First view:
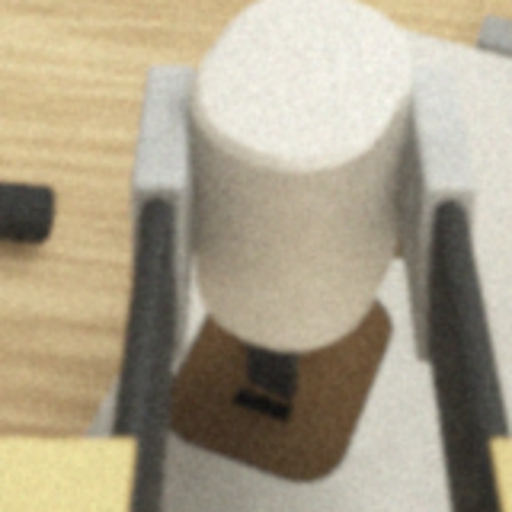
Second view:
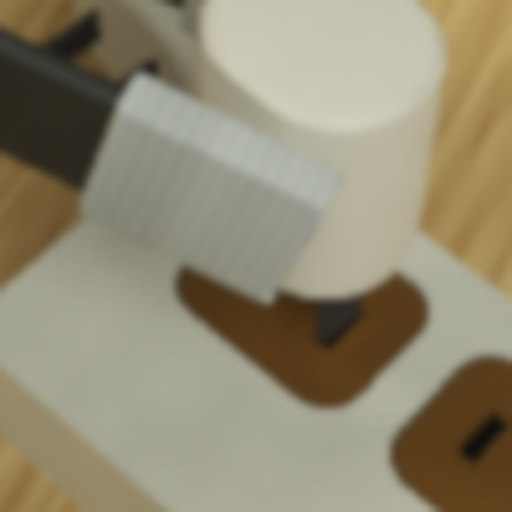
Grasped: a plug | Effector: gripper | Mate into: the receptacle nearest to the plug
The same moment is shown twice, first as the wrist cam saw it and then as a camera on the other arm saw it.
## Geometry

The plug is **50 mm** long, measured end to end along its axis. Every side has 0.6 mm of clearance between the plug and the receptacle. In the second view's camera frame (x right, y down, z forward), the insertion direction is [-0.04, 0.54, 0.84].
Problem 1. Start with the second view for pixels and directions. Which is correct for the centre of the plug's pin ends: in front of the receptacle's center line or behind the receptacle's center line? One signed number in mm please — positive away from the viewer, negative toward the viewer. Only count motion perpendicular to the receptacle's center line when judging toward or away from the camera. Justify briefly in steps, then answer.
The second view: tip at [302, 296], receptacle at [302, 296]
The first view: tip at [293, 348], receptacle at [280, 363]
Let g be the gap along the axis, d the offset away from the second view's camera, and s the offset to the right in the second view
s ≈ 0.0 mm
In the second view it looks 0.1 mm out along the axis: 0.52 g + 0.85 d = 0.1
In the first view it looks 1.9 mm out along the axis: 0.6 g - 0.2 d + 0.78 s = 1.9
Solving: g = 2.7 mm, d = -1.5 mm
So: -1.5

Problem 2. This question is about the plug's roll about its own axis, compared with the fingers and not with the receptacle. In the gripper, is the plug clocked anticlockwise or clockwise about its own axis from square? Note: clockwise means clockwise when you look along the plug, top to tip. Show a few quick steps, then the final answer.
Across its tip, its midline runs from [263, 262] to [341, 330]
Square in the fingers, that would run from [249, 279] to [355, 312]
So it's rolled about 26° clockwise
So: clockwise

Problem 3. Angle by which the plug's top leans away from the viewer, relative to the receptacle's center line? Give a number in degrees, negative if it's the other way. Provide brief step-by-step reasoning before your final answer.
If it were straight, the plug would be seen about 32° from end-on
It's seen about 34° from end-on
Its top leans 34 - 32 = 2° away from the viewer, so its tip points toward the viewer
So: +2

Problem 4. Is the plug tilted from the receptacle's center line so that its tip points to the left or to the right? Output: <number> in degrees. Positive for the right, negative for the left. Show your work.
Tip at [302, 296]
50 mm back along its center line: [323, 30]
If it were straight, that would be at [343, 46]
The difference has a component of 22.3 px to the left
At about 9.68 px/mm, that's 22.3 / 9.68 = 2.3 mm
Its top leans asin(2.3 / 50) = 3° that way, so its tip points to the right
So: +3

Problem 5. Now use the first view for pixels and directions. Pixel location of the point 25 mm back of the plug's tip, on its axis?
[297, 221]

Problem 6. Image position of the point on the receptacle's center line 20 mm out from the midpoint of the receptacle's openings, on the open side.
[287, 257]

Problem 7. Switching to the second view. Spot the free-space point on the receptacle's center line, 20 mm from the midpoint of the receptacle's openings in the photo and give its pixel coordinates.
[316, 210]

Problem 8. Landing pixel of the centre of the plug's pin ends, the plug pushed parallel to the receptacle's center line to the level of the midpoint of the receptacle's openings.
[300, 306]

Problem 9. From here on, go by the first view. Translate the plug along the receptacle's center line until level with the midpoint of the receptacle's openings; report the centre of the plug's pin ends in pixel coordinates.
[292, 362]
